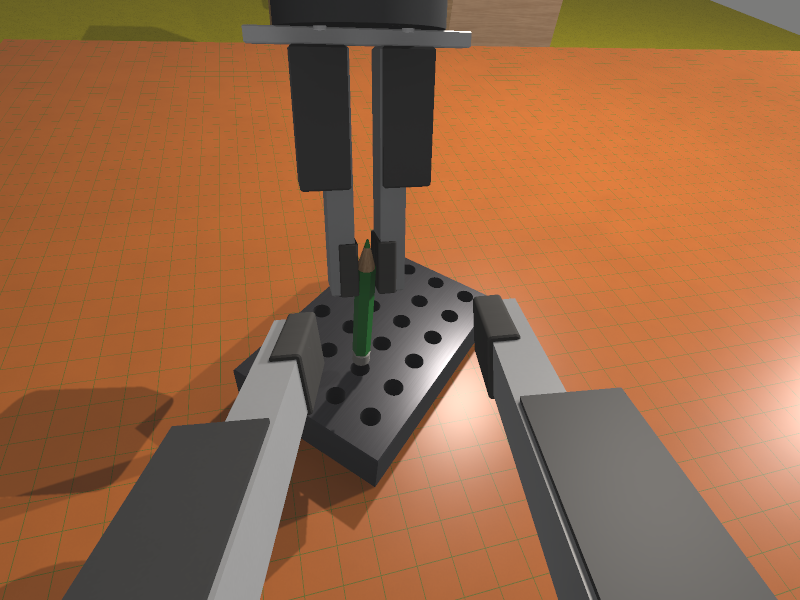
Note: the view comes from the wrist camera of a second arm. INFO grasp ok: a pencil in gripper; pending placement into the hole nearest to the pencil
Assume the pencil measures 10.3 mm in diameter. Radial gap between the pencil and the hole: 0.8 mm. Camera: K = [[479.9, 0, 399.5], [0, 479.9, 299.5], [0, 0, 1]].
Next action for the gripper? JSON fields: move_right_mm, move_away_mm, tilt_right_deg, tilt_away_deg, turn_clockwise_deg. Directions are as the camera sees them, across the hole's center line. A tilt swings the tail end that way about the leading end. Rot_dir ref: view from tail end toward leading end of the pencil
{"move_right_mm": -0.2, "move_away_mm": 0.2, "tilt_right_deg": 0, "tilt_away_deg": 0, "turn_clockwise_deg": 0}
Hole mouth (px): (360, 368)
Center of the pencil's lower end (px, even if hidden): (360, 359)
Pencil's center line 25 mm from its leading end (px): (362, 331)
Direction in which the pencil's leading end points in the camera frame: [-0.09, 0.71, 0.70]
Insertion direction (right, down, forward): [-0.09, 0.71, 0.70]
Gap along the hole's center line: 8.3 mm
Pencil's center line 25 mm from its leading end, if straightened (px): (362, 331)
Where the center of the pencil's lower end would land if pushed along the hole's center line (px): (360, 368)
